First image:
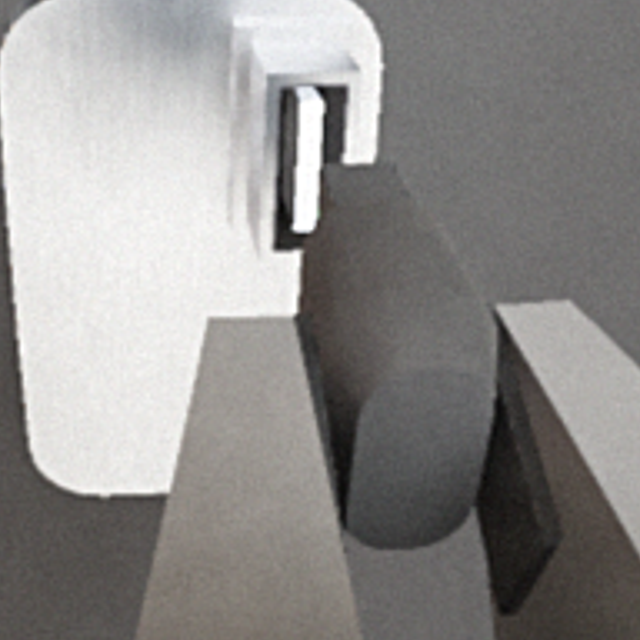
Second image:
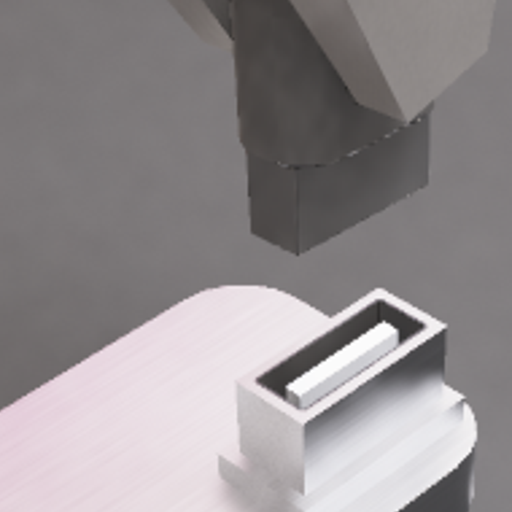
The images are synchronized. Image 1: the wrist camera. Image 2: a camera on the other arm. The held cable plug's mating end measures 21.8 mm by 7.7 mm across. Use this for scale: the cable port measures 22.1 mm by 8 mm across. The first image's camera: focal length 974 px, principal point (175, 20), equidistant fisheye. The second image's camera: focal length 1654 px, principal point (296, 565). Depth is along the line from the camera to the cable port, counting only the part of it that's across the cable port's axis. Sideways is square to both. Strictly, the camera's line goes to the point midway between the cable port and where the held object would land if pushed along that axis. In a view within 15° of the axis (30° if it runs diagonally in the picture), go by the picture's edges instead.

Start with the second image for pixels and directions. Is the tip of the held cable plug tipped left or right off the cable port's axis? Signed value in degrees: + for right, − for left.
1
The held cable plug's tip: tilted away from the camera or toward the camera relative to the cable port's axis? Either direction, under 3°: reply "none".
Toward
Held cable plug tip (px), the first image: (349, 258)
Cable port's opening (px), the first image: (309, 171)
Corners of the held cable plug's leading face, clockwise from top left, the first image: (317, 162), (394, 160), (376, 345), (305, 348)
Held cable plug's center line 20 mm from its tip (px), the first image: (386, 367)
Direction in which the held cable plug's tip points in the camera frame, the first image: [0.00, -0.25, 0.97]
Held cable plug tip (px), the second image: (341, 209)
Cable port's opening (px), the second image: (342, 353)
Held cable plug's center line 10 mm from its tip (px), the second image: (339, 128)
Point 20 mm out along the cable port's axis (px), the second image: (342, 216)
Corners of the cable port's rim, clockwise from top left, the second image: (256, 380), (379, 299), (426, 326), (302, 410)
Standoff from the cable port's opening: 21 mm
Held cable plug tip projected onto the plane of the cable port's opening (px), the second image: (342, 352)
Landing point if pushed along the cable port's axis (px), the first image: (309, 171)
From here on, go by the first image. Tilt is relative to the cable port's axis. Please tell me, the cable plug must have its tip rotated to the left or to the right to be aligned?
To the left.
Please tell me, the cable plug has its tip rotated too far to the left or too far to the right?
Too far to the right.
